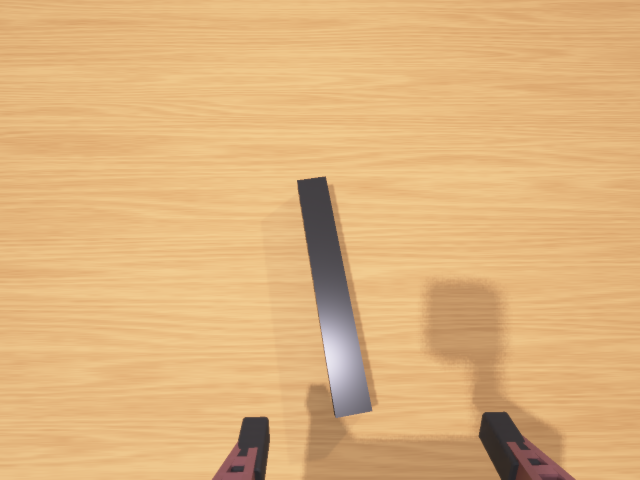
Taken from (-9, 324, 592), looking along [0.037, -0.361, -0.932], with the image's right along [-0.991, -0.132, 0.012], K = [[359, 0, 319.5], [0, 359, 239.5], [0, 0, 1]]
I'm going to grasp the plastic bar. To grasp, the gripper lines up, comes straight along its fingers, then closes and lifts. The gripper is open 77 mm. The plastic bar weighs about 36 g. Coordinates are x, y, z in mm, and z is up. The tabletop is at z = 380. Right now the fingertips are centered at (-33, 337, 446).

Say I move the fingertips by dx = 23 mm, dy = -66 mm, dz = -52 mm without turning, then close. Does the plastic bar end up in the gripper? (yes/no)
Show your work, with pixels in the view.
Open fingertips: (260, 282) and (396, 280)
Their height above the table: 14 mm
Way in: clear.
The fingers overlap it by 7 mm from their tips.
Width at the pads: 19 mm
Once gripped, the pads press on it about 10° from head-on.
Weight: about 36 g
Center of mass: (329, 285)
The pads can hold that.
Answer: yes

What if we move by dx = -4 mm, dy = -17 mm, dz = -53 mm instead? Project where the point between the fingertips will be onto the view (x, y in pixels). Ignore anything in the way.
(369, 379)

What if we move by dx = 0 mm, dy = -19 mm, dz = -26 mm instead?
(369, 373)

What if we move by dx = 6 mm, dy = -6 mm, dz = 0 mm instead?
(360, 405)

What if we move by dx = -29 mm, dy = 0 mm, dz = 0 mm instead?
(453, 438)

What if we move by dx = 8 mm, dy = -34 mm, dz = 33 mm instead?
(374, 316)

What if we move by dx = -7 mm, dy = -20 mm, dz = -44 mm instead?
(377, 374)
